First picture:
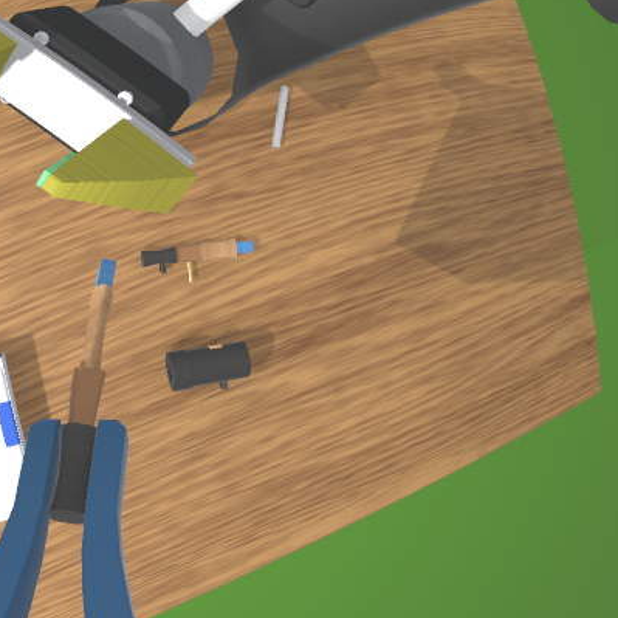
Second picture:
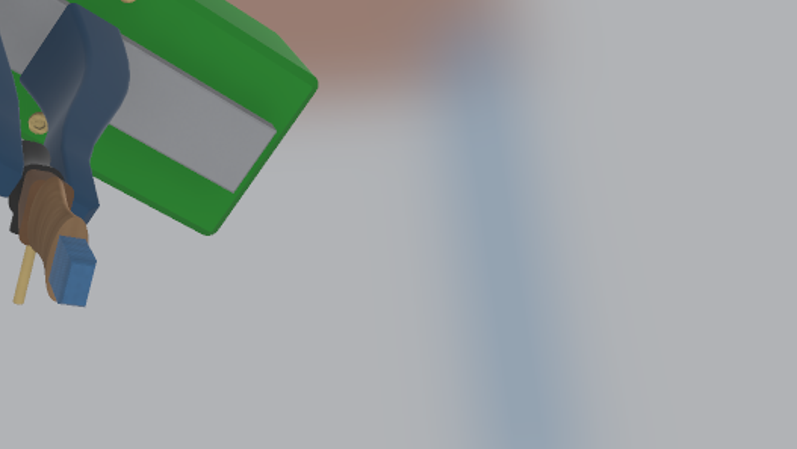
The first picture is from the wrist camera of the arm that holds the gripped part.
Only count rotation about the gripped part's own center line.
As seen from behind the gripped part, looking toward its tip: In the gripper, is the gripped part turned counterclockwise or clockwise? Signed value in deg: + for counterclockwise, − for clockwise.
-18
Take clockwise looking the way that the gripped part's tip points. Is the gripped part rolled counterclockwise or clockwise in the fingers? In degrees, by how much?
clockwise, 18°
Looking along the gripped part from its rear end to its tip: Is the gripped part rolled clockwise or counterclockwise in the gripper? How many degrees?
clockwise, 18°
